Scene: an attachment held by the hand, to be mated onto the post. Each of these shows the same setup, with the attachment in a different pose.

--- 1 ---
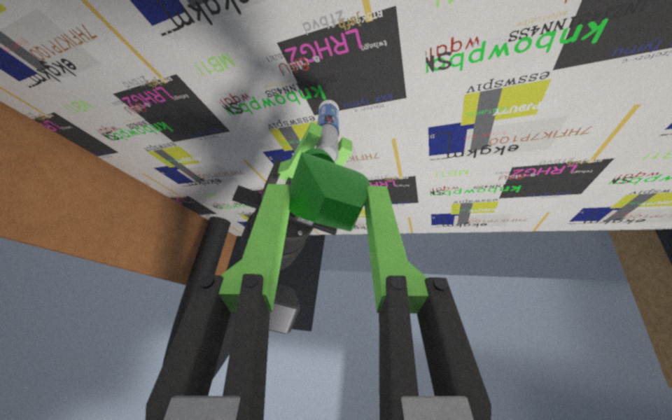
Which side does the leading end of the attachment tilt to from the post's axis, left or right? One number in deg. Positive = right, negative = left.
-10
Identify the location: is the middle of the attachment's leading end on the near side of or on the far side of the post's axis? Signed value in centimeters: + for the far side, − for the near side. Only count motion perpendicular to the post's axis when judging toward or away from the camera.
-0.02
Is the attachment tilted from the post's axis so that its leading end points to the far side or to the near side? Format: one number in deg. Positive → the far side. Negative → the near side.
16

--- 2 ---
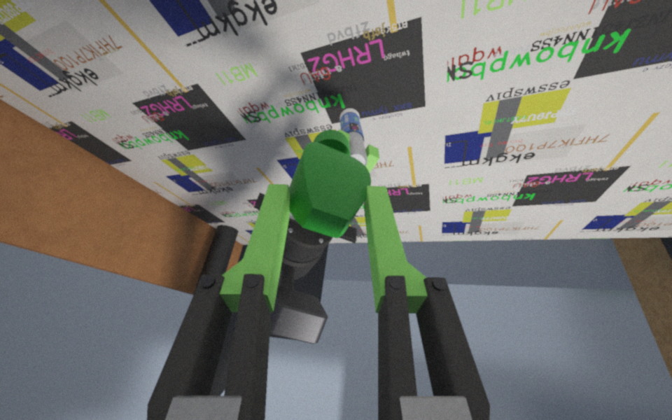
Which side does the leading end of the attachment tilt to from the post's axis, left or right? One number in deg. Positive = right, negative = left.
1
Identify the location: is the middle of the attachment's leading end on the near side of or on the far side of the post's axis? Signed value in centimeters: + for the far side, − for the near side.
-1.92
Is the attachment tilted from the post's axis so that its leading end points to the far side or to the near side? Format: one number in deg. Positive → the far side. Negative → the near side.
0

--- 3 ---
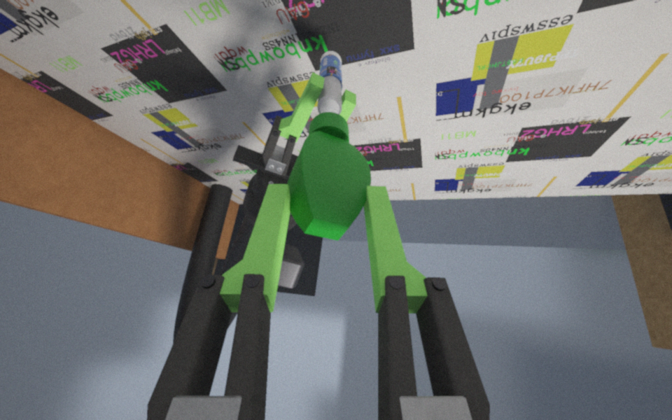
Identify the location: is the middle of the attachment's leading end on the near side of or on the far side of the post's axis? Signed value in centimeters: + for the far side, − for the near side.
0.00
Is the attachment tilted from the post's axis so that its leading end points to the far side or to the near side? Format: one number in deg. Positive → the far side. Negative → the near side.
-5

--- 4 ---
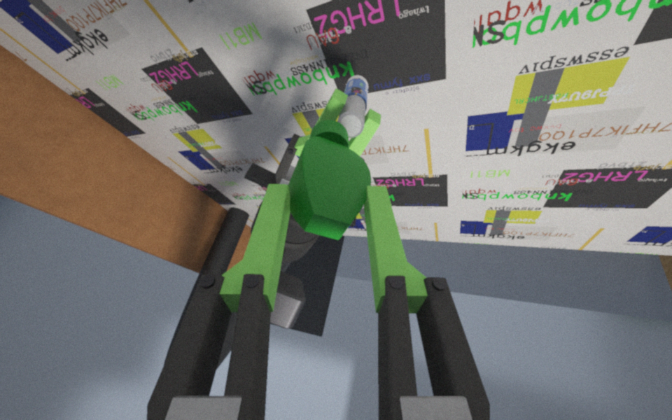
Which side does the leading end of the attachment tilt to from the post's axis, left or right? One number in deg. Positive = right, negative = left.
-8
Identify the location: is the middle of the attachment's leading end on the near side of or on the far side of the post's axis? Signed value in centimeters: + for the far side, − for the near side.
1.02
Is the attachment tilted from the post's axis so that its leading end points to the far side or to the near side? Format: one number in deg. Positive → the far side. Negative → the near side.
-5

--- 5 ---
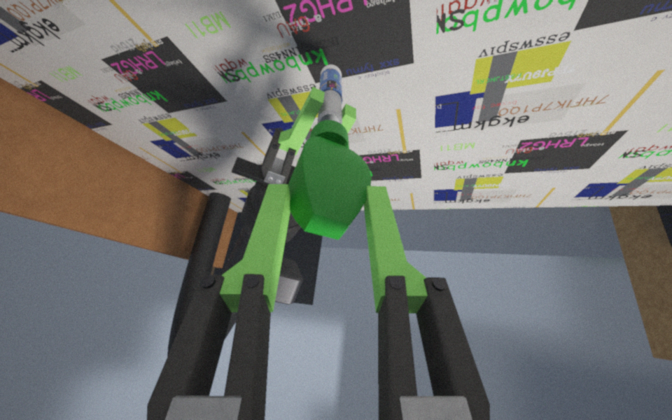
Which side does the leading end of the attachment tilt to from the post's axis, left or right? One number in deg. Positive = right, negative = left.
0
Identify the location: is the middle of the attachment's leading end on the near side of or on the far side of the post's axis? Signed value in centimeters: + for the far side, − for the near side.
0.00
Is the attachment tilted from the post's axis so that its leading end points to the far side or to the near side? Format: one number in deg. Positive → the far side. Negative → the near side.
0

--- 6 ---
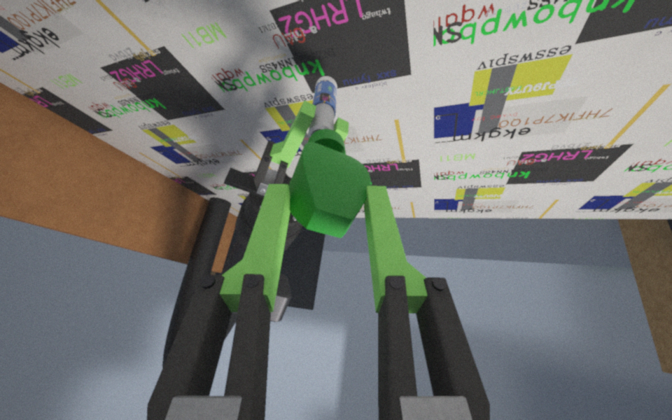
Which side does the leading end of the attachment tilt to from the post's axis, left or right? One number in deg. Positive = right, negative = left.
-3
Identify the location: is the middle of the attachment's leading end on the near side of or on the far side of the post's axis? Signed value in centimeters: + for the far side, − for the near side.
0.08
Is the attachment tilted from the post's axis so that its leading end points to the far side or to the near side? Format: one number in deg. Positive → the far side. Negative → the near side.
6

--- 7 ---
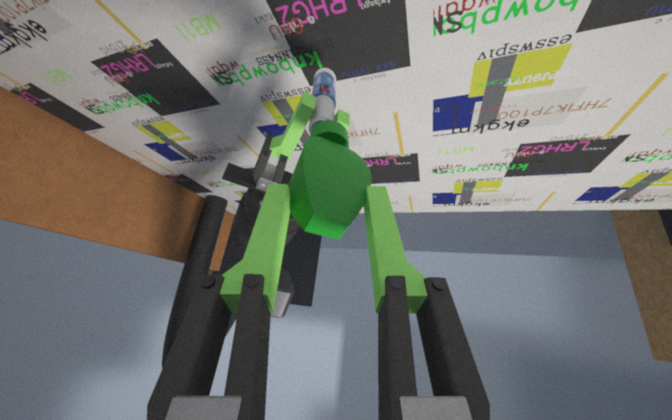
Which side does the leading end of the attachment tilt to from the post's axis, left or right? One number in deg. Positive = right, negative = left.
0
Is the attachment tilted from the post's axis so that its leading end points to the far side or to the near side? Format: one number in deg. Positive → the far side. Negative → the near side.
0

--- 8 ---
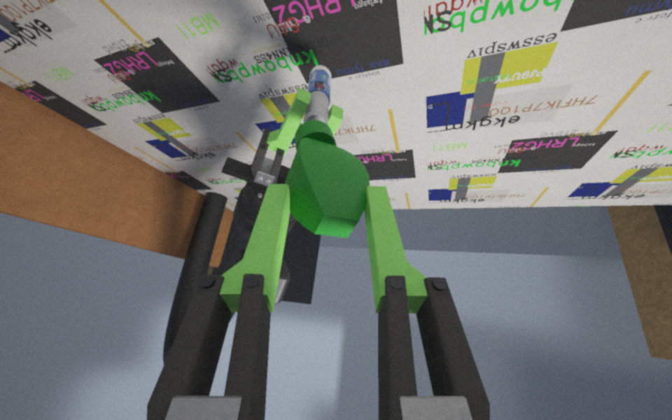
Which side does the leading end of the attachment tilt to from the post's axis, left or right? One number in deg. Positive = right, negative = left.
-11
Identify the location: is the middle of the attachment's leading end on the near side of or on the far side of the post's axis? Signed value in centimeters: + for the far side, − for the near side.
-0.17
